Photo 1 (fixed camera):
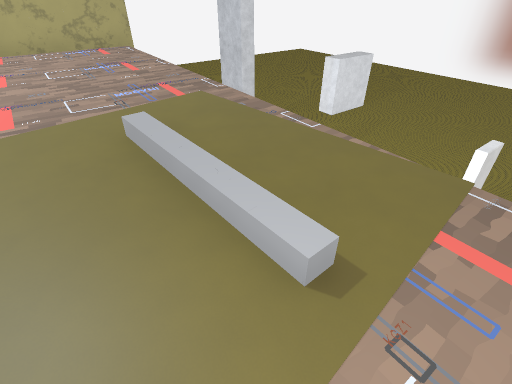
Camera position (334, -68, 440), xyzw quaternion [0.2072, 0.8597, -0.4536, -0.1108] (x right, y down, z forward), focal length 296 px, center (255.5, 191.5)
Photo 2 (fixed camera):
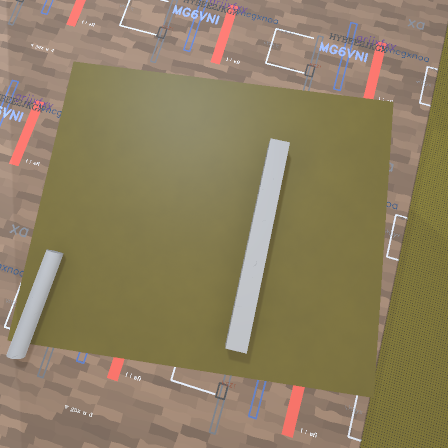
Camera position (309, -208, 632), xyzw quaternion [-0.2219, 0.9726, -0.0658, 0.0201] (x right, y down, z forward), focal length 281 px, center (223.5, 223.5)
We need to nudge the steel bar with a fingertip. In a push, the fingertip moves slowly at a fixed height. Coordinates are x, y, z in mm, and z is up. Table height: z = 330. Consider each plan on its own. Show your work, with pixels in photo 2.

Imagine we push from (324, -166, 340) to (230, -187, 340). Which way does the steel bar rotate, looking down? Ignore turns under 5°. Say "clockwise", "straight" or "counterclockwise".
Center of mass: (258, 241)
Path: (195, 294) to (288, 316)
Looking along the push, its line passes 67 mm right of the center of mass.
Pushing on the right turns it counterclockwise.
Answer: counterclockwise

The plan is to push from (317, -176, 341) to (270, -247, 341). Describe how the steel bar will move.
Center of mass: (258, 241)
Path: (206, 287) to (277, 245)
Looking along the push, its line passes 14 mm right of the center of mass.
Pushing on the right turns it counterclockwise.
Answer: It slides, and turns counterclockwise by about 20° (seen from above).

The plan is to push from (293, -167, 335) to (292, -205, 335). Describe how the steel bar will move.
Center of mass: (258, 241)
Path: (223, 306) to (240, 273)
Looking along the push, its line passes 1 mm left of the center of mass.
That leaves almost no lever to turn it.
Answer: It slides along with almost no turn.
